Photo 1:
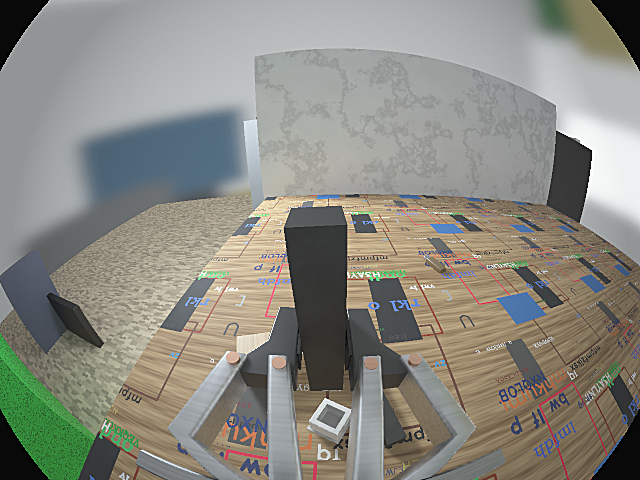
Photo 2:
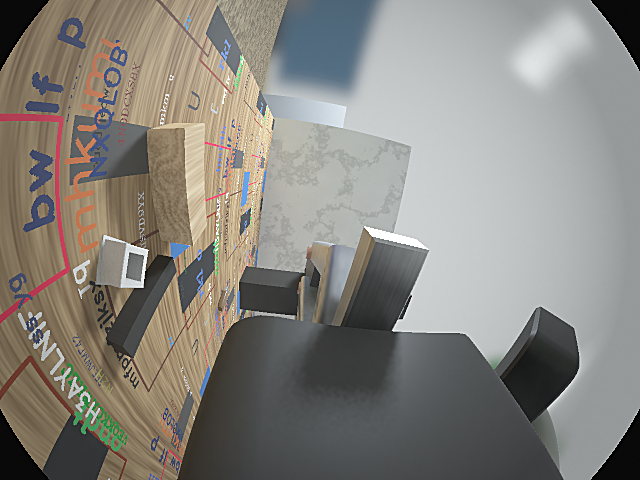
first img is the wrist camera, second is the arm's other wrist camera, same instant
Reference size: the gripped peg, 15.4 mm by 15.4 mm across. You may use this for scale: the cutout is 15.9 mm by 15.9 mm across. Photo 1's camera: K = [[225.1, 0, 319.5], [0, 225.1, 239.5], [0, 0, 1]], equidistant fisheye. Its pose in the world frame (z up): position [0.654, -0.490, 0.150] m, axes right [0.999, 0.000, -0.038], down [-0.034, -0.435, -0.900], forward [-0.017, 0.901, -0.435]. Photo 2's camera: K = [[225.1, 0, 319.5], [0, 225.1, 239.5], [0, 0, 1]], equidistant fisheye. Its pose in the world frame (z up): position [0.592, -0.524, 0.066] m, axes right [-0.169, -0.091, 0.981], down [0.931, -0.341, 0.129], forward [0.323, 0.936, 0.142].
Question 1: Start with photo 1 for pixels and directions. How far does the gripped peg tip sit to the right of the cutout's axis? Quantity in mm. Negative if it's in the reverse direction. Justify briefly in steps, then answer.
Leading end at [326, 377], cutout at [331, 416]
Gap along the axis ≈ 67.3 mm
Pushed straight in, it lands at [327, 418]
Its miss has a component of 3.2 px left
Scale that way ≈ 1.39 px/mm
Offset = 3.2 / 1.39 = 2.3 mm
=> -2.3
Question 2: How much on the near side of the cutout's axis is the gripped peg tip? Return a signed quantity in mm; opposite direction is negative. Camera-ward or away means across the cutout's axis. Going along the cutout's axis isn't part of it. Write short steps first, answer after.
Photo 1: leading end at [326, 377], cutout at [331, 416]
Photo 2: leading end at [242, 287], cutout at [135, 267]
Let g be the gap along the axis, d the offset away from photo 1's camera, and s the offset to the right in photo 1
s ≈ -2.3 mm
In photo 1 it looks 20.3 mm out along the axis: 0.33 g + 0.94 d + 0.02 s = 20.3
In photo 2 it looks 51.7 mm out along the axis: 0.79 g + 0.51 d + 0.33 s = 51.7
Solving: g = 67.8 mm, d = -2.2 mm
=> 2.2
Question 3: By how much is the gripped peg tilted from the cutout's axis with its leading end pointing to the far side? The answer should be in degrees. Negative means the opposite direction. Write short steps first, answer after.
If it were straight, the gripped peg would be seen about 29° from end-on
It's seen about 29° from end-on
Its back end leans 29 - 29 = 0°
=> 0
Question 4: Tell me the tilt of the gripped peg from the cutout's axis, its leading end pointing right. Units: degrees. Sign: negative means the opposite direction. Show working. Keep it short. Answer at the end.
Leading end at [326, 377]
50 mm back along its center line: [321, 306]
If it were straight, that would be at [323, 306]
The difference has a component of 1.9 px left
At about 2.9 px/mm, that's 1.9 / 2.9 = 0.7 mm
Its back end leans asin(0.7 / 50) = 1° that way, so its leading end points right
=> 1
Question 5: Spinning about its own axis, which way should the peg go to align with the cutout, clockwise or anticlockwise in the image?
It should go clockwise.
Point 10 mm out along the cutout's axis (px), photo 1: [331, 411]
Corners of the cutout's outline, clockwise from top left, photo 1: [327, 403], [345, 412], [335, 428], [316, 419]
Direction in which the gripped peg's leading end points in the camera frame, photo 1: [0.05, 0.90, 0.44]
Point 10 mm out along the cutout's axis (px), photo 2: [148, 270]
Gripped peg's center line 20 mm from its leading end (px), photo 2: [283, 292]
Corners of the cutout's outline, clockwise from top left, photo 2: [129, 251], [144, 255], [140, 281], [125, 281]
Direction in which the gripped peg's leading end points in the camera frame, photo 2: [-0.98, -0.12, -0.13]
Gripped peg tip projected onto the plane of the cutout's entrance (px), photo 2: [132, 265]
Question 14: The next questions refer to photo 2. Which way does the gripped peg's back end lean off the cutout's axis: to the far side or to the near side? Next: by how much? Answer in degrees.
Near side, 1°
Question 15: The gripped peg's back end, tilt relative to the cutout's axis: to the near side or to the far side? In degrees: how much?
Near side, 1°
